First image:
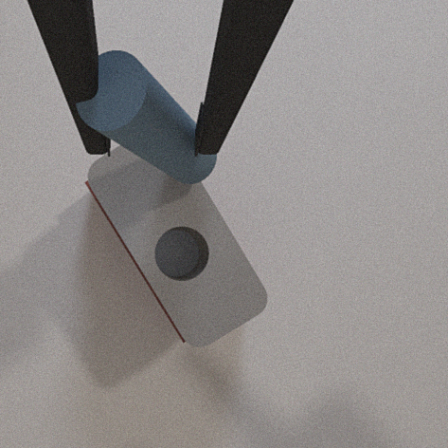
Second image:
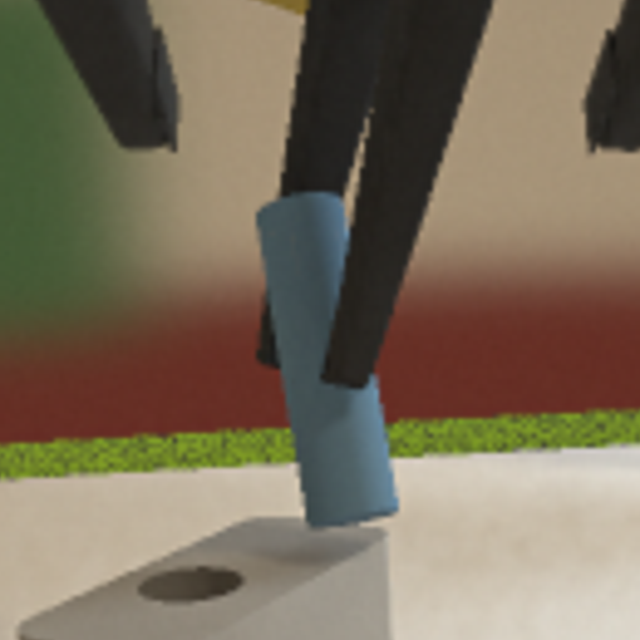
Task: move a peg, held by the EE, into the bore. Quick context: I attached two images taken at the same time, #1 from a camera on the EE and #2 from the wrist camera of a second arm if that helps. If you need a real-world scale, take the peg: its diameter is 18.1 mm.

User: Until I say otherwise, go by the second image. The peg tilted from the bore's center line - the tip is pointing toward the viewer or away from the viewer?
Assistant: toward

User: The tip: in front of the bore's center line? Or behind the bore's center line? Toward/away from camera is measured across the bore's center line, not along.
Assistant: behind

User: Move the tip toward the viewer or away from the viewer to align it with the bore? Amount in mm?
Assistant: 10.6 mm toward

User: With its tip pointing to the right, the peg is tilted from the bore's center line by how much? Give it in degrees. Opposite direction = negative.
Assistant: 5

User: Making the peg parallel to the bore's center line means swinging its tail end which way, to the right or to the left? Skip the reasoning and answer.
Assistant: right

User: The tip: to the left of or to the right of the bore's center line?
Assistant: right

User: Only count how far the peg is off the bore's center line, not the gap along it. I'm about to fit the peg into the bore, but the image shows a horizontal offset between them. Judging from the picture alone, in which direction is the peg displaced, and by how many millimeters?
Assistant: Right, 31.7 mm.

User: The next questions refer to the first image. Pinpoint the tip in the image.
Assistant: (191, 158)

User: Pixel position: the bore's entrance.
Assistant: (181, 253)

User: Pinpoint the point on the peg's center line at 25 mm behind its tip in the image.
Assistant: (167, 138)

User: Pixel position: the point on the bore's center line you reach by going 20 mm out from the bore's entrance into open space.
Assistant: (187, 254)

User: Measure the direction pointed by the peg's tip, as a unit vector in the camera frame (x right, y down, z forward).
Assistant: [0.39, 0.00, 0.92]

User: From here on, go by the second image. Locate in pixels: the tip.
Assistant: (353, 519)

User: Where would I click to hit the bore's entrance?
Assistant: (190, 584)

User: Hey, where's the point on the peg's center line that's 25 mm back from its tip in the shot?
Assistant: (331, 394)

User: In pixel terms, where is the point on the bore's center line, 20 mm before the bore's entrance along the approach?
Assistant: (181, 479)

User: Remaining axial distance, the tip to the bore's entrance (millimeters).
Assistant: 7.2 mm

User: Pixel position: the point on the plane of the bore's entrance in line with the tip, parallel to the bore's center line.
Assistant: (355, 554)

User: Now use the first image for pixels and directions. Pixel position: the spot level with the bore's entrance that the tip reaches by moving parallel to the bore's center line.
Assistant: (189, 162)
